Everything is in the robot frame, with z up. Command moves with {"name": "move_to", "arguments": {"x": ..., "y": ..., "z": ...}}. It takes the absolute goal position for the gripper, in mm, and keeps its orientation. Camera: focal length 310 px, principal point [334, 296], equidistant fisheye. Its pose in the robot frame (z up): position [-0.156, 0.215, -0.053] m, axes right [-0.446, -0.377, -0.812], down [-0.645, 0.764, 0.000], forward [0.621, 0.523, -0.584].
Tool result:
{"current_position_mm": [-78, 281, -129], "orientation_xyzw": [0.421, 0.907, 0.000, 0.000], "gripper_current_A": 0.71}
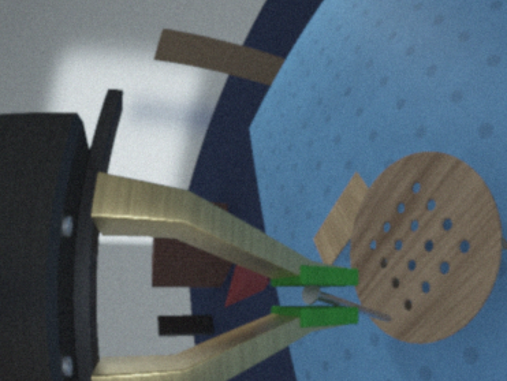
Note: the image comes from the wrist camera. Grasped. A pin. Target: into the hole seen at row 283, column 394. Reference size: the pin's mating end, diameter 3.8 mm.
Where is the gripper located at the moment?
[-78, 281, -129]
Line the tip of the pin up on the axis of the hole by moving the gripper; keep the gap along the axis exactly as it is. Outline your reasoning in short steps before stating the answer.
Now at [-78, 281, -129]
Move by [20, -9, 0]
x: -78 + 20 = -58
y: 281 - 9 = 272
z: -129 + 0 = -129
Answer: {"name": "move_to", "arguments": {"x": -58, "y": 272, "z": -129}}
